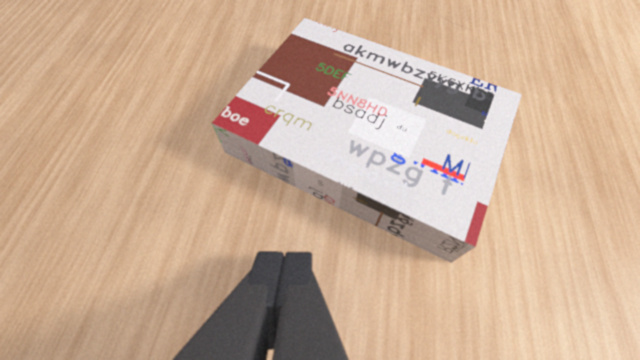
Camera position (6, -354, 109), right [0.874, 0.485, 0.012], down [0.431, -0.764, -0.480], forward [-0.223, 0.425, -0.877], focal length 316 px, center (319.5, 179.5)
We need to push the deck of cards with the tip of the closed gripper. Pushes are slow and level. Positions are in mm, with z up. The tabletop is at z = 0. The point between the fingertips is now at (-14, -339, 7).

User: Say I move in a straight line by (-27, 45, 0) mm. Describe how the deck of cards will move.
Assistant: It slides, and turns clockwise by about 20° (seen from above).
